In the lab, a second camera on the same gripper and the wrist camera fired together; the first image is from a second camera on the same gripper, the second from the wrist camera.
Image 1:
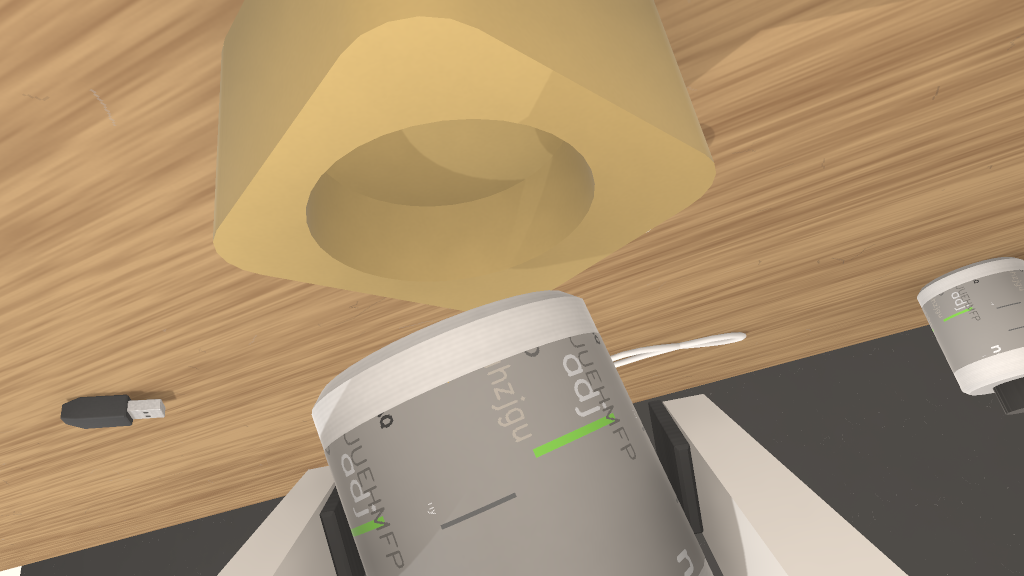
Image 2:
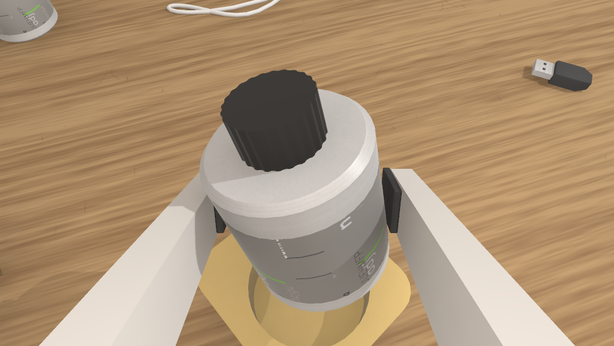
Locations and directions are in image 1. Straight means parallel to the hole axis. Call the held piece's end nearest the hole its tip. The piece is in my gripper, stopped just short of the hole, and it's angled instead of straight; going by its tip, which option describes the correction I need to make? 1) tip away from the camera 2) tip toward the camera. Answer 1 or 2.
1

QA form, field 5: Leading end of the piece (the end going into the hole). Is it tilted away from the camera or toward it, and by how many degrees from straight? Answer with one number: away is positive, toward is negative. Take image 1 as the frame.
-10°

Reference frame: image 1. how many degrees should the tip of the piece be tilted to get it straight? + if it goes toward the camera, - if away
-10°

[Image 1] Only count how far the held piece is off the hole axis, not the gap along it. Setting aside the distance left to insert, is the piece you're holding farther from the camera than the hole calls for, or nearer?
Farther

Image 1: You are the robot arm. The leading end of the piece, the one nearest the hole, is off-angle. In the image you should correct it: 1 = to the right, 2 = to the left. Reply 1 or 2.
1

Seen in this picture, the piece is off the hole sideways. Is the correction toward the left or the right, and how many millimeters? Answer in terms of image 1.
Toward the right, 3.8 mm

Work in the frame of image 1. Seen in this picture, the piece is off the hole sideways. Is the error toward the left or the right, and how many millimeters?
Toward the left, 3.8 mm

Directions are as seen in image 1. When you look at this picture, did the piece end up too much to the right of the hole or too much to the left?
left
